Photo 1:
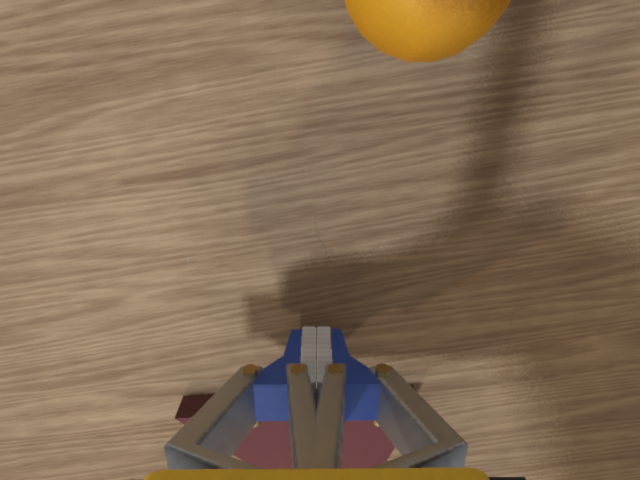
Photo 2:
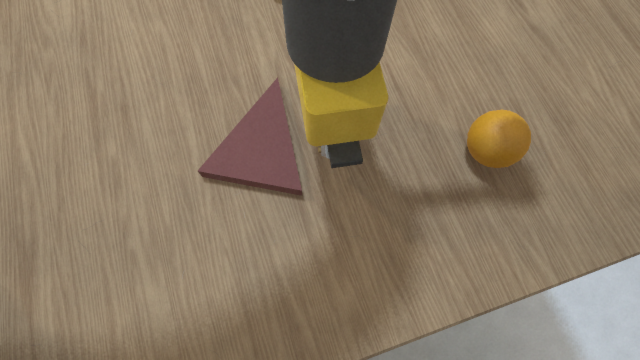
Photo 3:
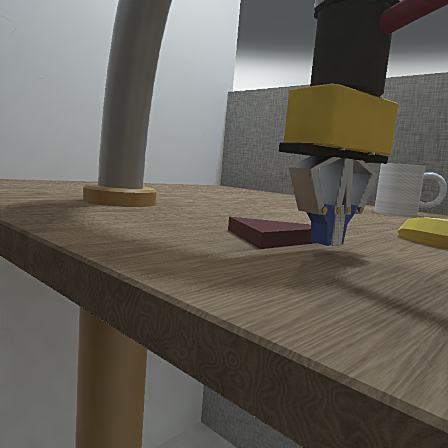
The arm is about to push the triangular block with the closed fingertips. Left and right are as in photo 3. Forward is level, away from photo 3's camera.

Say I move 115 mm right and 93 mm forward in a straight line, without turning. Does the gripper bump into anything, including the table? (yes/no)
yes
